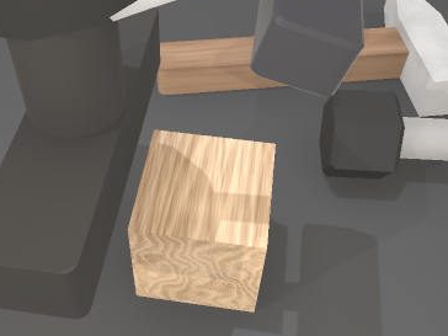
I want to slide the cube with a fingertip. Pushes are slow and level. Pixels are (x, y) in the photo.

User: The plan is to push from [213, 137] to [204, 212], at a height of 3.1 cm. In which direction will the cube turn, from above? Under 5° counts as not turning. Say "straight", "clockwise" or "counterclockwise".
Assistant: straight
